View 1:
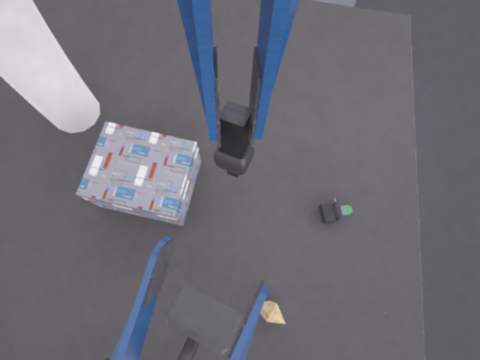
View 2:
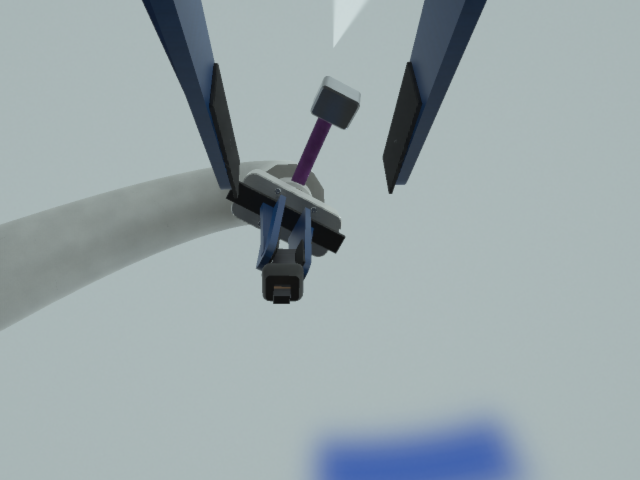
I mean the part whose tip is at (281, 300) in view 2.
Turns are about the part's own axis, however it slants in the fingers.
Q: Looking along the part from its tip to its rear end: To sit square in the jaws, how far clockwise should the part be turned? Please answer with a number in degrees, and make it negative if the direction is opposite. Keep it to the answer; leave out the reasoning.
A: +27

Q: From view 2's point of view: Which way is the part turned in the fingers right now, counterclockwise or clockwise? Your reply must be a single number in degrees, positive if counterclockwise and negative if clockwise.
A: +27

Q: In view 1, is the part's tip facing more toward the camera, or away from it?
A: Away
